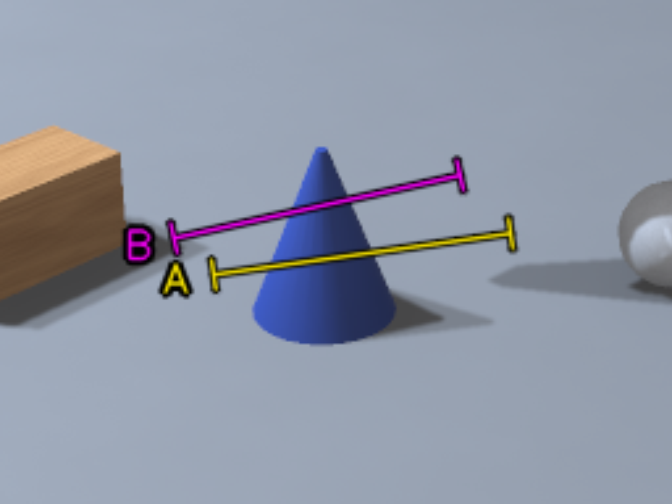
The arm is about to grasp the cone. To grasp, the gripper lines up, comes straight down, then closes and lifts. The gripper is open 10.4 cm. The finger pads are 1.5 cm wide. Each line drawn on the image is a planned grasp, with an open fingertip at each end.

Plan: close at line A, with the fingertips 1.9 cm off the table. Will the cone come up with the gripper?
Yes.
